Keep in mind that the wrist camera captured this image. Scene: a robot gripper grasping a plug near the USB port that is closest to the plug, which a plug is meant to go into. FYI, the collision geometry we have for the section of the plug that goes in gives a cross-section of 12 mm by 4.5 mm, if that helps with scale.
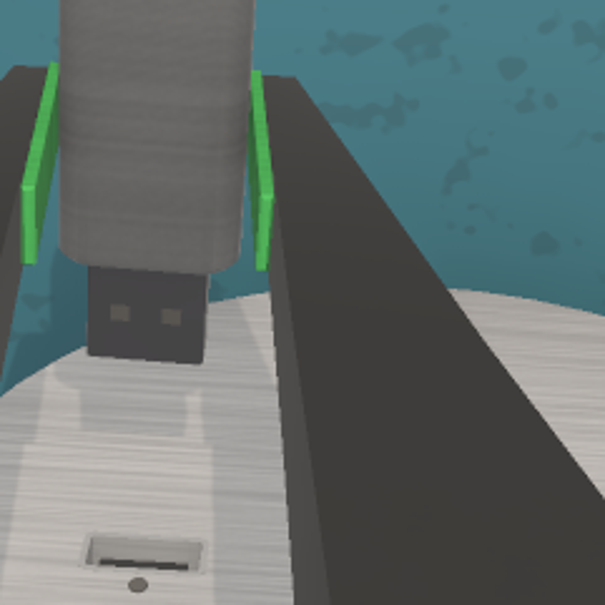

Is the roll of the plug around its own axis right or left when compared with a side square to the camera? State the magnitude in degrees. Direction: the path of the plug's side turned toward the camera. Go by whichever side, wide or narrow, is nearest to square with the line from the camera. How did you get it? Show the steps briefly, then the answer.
Across its tip, its midline runs from (89,345) to (204,354)
Square to the camera, that would run from (89,349) to (204,351)
So it's rolled about 6° left
So: Left, 6 deg
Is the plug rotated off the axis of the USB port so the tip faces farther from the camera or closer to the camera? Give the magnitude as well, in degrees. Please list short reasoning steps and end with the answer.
If it were straight, the plug would be seen about 57° from end-on
It's seen about 57° from end-on
Its back end leans 57 - 57 = 0°
So: 0 deg
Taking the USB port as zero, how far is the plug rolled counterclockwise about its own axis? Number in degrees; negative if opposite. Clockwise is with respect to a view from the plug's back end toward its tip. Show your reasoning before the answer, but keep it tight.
Across its tip, its midline runs from (89,345) to (204,354)
Matched to the USB port, that would run from (89,345) to (204,354)
So it's rolled about 0°
So: 0
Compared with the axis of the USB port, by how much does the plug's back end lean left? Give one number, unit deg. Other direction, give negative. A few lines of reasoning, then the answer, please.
Tip at (147,350)
30 mm back along its center line: (155,84)
If it were straight, that would be at (147,84)
The difference has a component of 7.9 px right
At about 10.5 px/mm, that's 7.9 / 10.5 = 0.8 mm
Its back end leans asin(0.8 / 30) = 2° that way, so its tip points left
So: -2
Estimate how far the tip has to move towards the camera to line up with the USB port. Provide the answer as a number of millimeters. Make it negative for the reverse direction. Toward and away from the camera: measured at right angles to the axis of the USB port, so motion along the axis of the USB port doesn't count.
4.1
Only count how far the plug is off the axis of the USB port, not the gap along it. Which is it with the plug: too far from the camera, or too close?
Too far from the camera, 4.1 mm.
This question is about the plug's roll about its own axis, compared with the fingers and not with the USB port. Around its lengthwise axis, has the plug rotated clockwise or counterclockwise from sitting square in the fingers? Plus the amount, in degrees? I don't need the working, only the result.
Clockwise, 6 deg
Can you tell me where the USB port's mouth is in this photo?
(144,553)
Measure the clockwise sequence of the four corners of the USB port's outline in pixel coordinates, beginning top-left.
(91,536), (202,542), (198,572), (84,565)
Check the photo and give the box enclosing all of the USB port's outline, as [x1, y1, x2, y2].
[84, 536, 202, 572]
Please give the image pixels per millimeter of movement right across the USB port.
9.2
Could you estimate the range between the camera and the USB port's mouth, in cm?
16.8 cm
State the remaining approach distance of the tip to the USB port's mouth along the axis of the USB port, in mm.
23.4 mm
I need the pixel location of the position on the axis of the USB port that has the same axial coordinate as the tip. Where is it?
(144,372)
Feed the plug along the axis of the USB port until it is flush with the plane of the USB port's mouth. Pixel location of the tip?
(147,528)
